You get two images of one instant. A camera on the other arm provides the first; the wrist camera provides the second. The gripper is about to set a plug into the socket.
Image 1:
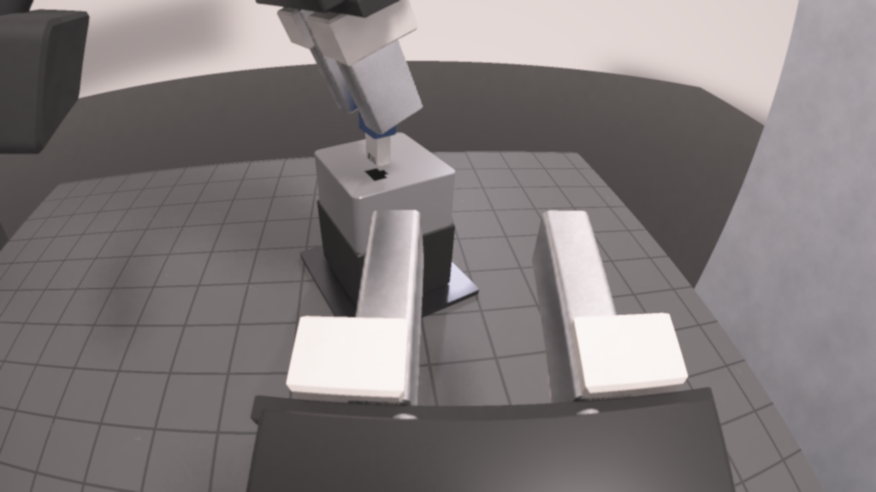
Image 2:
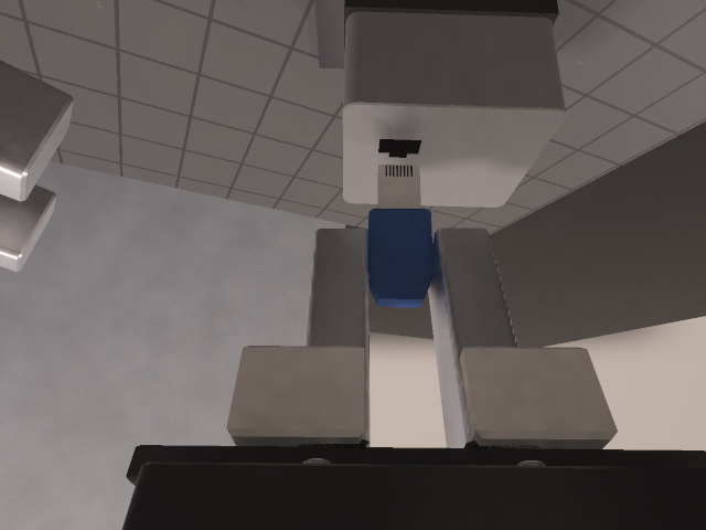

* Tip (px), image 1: (377, 160)
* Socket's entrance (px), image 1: (375, 174)
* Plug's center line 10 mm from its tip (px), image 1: (377, 141)
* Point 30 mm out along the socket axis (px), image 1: (374, 115)
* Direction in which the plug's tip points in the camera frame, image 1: [-0.05, 0.80, 0.60]
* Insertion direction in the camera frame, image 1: [-0.05, 0.80, 0.60]
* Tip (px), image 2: (398, 170)
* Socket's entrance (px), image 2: (399, 146)
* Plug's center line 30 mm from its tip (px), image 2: (399, 268)
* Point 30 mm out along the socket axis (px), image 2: (400, 242)
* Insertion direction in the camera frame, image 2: [0.02, -0.94, 0.34]
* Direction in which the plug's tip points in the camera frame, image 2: [0.02, -0.94, 0.34]
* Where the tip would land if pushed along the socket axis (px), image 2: (397, 149)
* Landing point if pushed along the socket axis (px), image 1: (378, 174)
